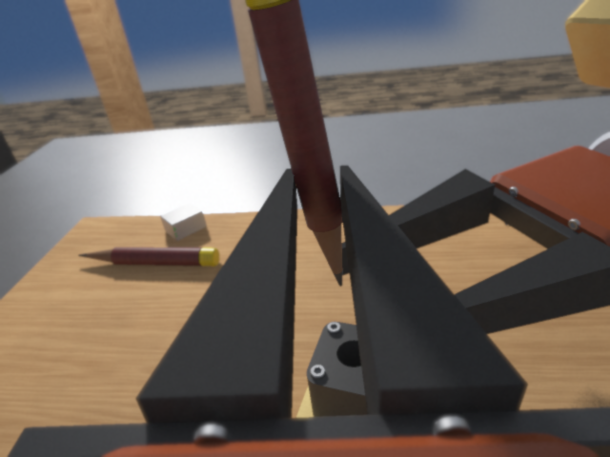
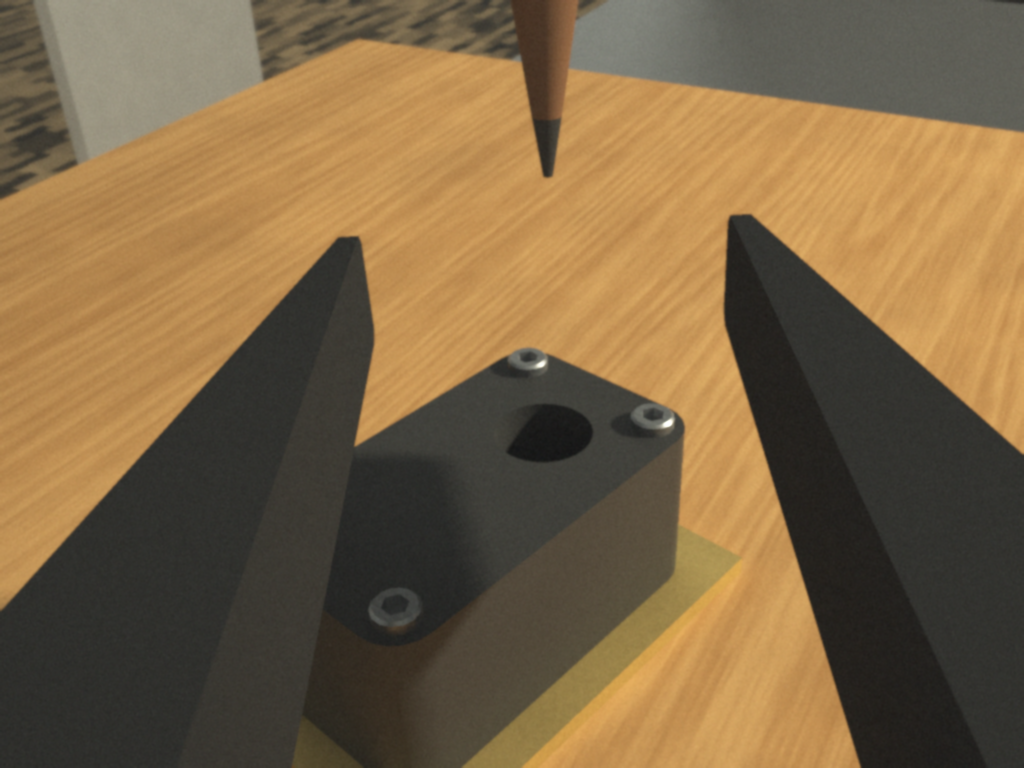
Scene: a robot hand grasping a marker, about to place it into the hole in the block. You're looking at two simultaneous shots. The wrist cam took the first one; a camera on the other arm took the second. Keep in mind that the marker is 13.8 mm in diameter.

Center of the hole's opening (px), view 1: (353, 353)
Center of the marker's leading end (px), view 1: (340, 285)
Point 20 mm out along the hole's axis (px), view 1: (351, 322)
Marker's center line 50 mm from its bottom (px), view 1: (315, 180)
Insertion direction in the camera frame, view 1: [0.10, 0.83, 0.55]
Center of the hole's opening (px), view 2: (543, 432)
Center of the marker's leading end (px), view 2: (547, 176)
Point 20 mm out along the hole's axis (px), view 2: (541, 322)
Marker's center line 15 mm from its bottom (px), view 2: (545, 65)
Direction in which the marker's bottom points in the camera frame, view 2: [0.03, 0.90, 0.44]
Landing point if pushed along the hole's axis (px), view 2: (552, 420)
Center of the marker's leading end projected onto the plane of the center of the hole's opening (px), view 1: (345, 353)
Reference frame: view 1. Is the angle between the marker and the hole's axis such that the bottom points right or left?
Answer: Right
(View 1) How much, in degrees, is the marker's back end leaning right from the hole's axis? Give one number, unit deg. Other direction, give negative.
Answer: -7
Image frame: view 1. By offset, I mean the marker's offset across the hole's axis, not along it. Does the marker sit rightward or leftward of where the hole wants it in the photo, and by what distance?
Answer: Leftward, 3.5 mm
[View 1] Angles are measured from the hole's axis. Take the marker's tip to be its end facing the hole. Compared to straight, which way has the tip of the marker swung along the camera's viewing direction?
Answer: Away from the camera
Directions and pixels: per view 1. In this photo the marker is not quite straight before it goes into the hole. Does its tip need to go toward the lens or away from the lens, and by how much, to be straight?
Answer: Toward the lens, 3°
